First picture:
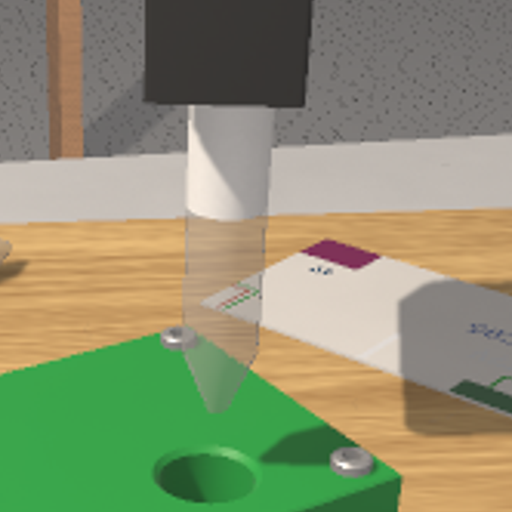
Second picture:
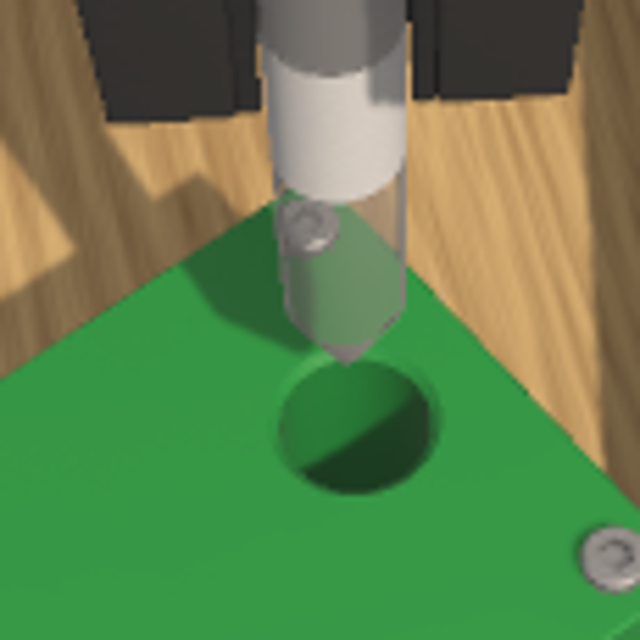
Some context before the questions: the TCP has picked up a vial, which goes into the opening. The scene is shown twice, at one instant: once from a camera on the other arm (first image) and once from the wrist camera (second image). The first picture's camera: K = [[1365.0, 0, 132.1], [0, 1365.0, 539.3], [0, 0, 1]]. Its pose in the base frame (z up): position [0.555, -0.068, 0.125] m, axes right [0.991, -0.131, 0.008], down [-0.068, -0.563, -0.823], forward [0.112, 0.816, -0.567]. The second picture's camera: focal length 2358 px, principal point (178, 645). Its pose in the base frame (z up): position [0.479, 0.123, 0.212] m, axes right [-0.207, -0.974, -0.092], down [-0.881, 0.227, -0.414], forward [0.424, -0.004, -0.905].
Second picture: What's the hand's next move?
It's lined up and straight, so slide it straight in.
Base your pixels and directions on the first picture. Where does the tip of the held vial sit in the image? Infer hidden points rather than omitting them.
(216, 409)
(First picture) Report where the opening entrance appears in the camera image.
(207, 473)
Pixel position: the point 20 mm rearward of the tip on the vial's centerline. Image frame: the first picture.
(223, 280)
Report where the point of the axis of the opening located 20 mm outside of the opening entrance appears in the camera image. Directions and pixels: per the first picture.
(212, 352)
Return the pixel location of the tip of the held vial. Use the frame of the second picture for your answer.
(347, 351)
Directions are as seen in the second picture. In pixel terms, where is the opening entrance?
(354, 419)
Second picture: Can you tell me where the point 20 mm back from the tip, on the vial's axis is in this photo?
(341, 223)
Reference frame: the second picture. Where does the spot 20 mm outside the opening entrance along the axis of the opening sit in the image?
(349, 304)
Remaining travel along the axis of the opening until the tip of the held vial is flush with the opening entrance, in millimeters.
10.7 mm
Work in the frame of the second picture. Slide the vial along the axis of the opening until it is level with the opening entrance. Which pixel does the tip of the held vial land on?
(350, 411)
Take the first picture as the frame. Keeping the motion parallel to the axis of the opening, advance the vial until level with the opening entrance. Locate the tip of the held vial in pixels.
(213, 472)
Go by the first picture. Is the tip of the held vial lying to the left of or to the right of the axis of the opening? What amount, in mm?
Right, 1.0 mm
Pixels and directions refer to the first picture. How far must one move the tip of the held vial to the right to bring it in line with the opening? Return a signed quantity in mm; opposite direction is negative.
-1.0
